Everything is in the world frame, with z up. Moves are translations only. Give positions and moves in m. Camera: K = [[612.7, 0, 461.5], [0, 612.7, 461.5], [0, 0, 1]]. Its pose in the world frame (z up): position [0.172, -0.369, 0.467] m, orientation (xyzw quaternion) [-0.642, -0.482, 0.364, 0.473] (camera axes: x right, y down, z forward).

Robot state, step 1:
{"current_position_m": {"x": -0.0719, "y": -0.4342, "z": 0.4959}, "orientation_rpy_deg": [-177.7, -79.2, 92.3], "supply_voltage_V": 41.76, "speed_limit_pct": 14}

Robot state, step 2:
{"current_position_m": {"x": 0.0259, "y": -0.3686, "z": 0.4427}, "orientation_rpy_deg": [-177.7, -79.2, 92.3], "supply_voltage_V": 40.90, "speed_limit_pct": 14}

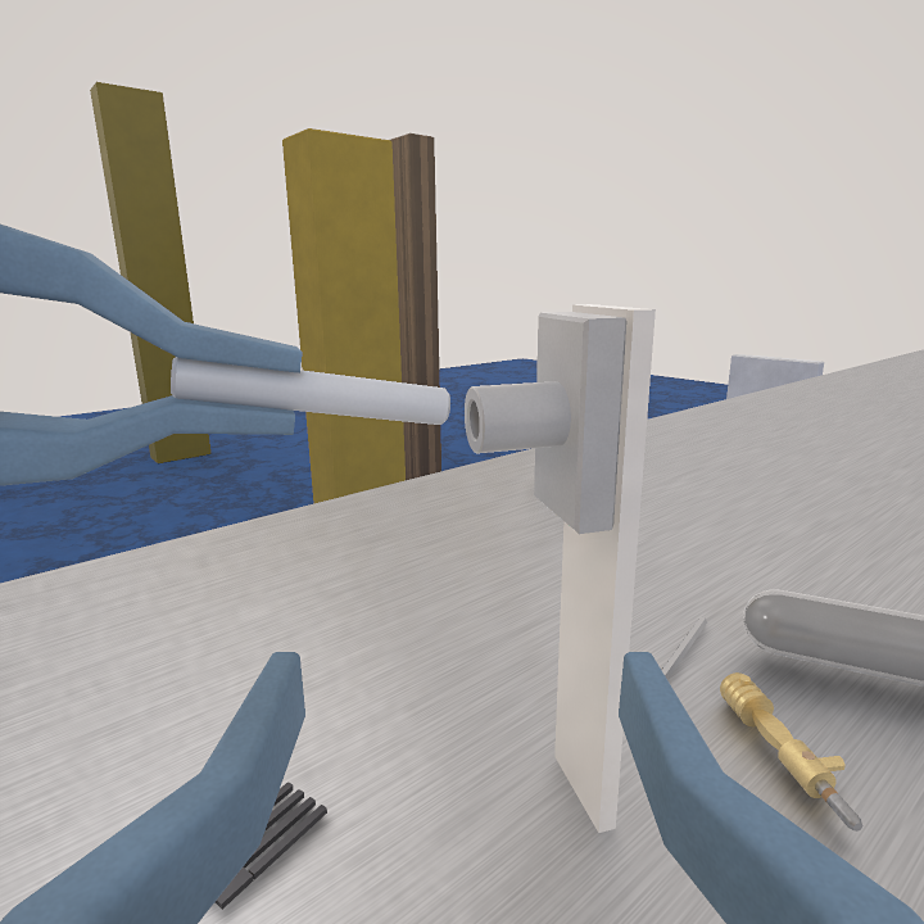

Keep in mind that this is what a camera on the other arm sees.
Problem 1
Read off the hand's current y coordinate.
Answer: -0.3686 m
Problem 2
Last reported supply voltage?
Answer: 40.90 V
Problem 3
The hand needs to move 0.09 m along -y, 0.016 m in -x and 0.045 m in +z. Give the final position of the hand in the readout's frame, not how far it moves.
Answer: {"x": 0.0099, "y": -0.4586, "z": 0.4877}
